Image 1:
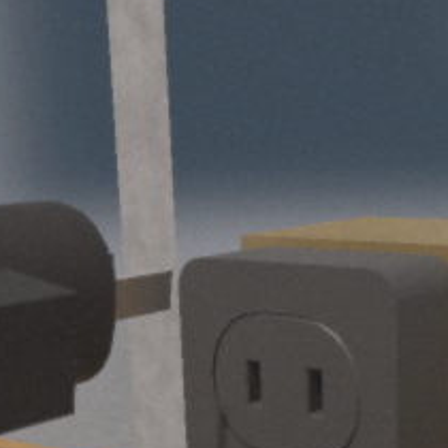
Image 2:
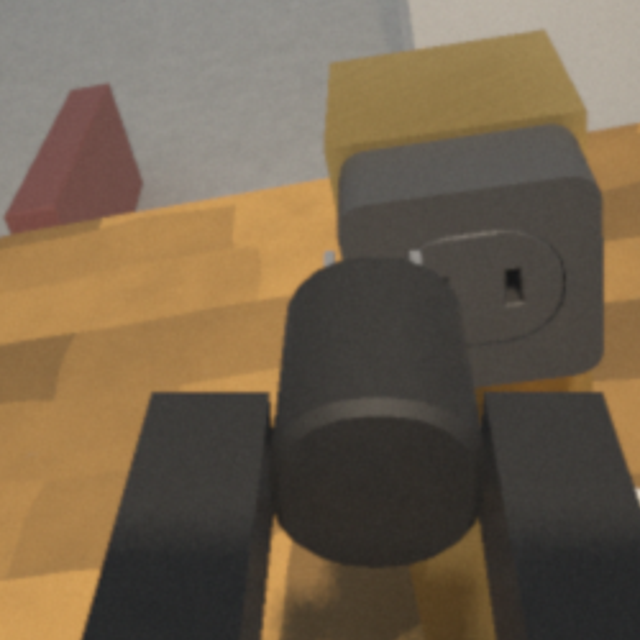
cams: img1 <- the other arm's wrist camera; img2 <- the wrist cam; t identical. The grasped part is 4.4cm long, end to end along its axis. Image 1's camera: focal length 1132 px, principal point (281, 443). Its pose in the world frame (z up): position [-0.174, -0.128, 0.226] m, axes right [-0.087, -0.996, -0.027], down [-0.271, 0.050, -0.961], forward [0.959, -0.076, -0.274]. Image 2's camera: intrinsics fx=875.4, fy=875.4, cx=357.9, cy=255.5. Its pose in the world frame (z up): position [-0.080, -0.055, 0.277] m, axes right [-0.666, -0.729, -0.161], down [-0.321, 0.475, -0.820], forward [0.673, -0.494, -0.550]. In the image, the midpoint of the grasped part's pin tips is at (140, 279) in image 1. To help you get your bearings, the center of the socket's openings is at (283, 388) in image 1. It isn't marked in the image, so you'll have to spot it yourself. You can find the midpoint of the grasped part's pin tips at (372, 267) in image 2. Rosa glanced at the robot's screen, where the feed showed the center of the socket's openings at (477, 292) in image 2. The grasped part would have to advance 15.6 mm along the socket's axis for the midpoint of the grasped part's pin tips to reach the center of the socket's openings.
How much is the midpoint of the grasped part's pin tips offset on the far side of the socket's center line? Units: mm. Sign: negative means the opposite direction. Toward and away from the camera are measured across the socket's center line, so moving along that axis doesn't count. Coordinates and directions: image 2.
-18.6
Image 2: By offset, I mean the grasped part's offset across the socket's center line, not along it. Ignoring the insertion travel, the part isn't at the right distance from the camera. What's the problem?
It's too close to the camera.
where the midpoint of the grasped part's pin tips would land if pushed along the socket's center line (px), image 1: (204, 268)
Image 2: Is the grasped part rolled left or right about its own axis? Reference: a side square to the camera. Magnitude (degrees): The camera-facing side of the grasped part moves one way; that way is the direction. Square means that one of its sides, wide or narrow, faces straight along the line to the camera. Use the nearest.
right, 2°
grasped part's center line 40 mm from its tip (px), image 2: (376, 468)
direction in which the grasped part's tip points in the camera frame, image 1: [0.61, -0.23, 0.76]
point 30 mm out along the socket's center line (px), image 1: (158, 428)
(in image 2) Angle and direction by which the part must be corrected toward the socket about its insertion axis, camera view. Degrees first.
9° counterclockwise
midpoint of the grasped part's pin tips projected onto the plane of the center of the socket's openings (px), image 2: (370, 213)
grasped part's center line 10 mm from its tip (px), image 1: (94, 287)
